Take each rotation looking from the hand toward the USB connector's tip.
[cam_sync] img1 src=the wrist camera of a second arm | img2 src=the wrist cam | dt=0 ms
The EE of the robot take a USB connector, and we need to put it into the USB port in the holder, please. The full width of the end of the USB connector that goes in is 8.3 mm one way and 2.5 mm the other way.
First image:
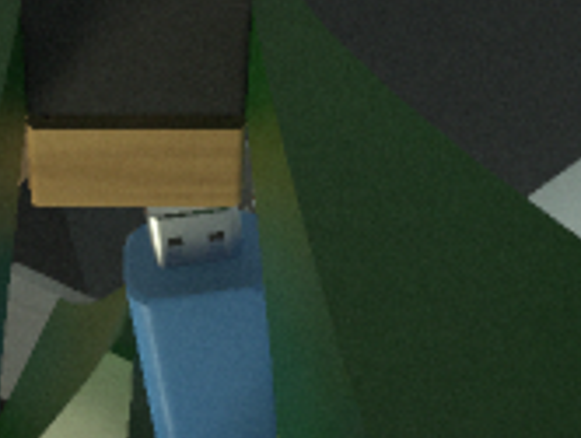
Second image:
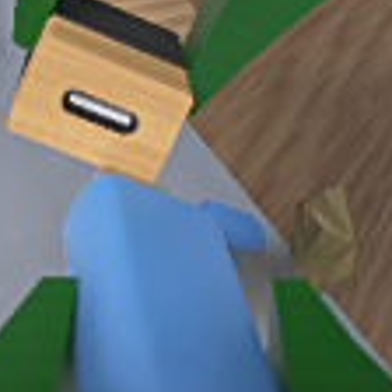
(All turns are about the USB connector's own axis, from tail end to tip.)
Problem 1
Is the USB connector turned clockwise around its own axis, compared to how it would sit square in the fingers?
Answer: Yes
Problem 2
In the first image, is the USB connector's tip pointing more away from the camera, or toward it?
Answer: Toward
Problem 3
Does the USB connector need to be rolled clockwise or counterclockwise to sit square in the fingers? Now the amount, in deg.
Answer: 27.4° counterclockwise
